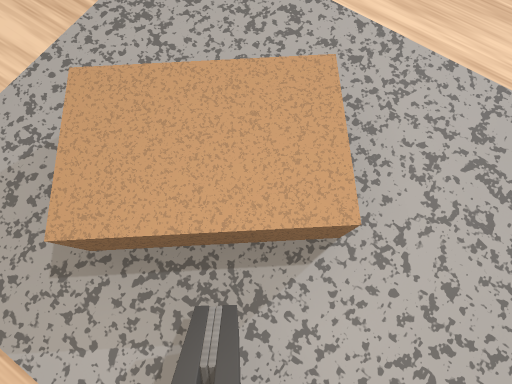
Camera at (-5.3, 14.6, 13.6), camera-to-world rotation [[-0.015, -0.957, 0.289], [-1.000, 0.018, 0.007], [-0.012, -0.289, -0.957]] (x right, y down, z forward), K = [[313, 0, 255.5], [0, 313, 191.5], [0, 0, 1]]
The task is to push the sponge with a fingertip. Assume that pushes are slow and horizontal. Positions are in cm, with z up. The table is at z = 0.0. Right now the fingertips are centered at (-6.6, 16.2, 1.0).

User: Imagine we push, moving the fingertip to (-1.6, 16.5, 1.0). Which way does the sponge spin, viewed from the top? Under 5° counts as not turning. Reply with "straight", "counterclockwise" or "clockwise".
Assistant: straight

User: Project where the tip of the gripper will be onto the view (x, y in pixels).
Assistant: (213, 193)

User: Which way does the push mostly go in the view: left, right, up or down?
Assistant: up

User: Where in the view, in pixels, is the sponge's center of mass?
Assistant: (209, 155)
